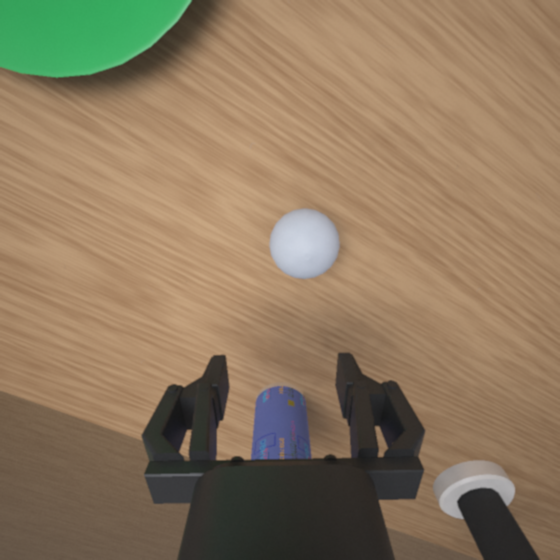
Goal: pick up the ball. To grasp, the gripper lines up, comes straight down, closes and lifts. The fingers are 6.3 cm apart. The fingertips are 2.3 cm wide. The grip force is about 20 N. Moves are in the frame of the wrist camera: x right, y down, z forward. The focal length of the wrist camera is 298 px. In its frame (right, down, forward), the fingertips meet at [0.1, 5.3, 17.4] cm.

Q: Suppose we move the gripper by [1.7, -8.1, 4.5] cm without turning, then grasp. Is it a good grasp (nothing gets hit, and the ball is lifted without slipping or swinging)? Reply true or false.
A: true
